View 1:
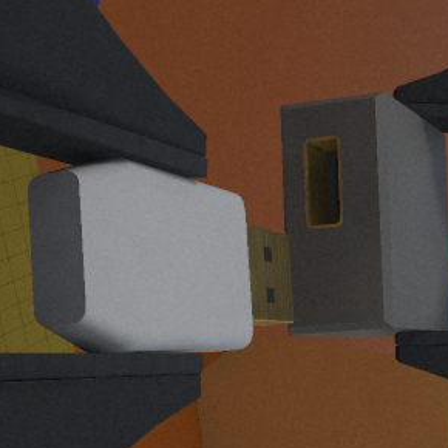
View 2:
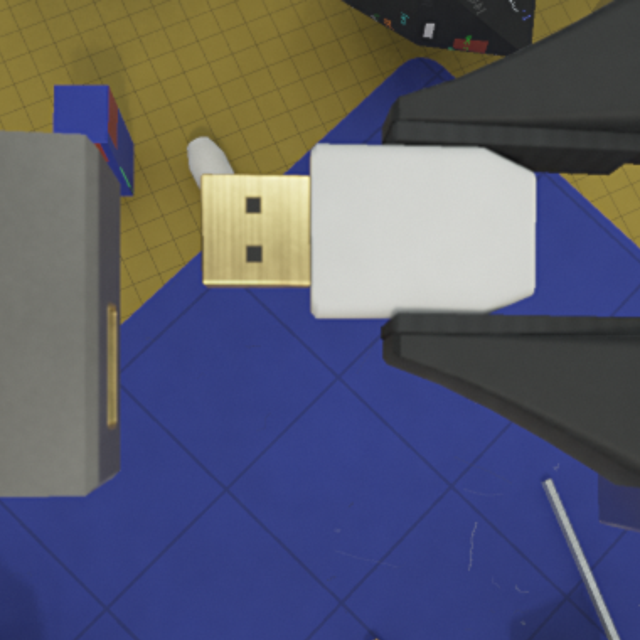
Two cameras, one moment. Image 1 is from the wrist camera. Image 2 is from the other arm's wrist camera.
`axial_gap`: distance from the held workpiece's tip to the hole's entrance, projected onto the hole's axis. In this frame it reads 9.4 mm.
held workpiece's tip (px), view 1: x=276, y=280
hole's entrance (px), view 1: x=323, y=182
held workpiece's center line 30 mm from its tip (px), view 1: x=114, y=256
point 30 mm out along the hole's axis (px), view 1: x=183, y=127
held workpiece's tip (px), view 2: x=202, y=231
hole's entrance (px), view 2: x=112, y=366
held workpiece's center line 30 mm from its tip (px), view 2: x=468, y=235
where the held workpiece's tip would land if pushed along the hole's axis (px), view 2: x=115, y=229
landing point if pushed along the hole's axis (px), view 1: x=313, y=285

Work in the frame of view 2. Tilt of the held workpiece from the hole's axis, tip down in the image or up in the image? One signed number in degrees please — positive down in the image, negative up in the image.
0.8

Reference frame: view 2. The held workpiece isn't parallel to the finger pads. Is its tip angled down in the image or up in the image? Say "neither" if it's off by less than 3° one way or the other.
neither

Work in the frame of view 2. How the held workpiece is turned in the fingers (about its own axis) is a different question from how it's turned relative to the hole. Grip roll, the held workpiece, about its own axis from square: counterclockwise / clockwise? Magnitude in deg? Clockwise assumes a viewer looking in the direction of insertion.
counterclockwise, 5.2°

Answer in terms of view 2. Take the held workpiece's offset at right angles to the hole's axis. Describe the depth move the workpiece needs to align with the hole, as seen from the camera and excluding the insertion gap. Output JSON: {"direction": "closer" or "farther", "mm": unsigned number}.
{"direction": "closer", "mm": 3.6}

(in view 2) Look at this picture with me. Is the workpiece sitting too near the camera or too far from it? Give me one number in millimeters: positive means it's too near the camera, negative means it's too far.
-3.6 mm

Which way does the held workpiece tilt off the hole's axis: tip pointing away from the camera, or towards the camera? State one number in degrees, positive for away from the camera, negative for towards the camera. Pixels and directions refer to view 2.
2.3

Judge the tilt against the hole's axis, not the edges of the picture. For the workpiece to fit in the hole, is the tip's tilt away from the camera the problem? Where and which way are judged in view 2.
Yes
